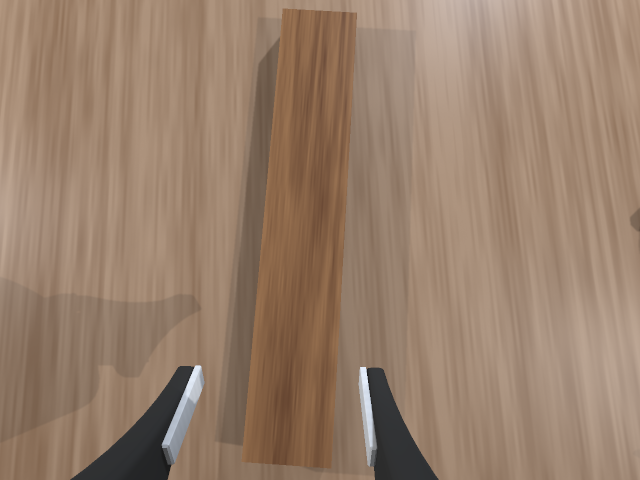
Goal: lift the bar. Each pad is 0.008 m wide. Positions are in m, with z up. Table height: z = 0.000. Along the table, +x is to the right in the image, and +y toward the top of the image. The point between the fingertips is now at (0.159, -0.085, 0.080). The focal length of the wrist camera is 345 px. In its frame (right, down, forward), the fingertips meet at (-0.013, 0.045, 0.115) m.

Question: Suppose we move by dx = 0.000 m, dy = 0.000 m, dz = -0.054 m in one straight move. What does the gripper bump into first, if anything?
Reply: Nothing
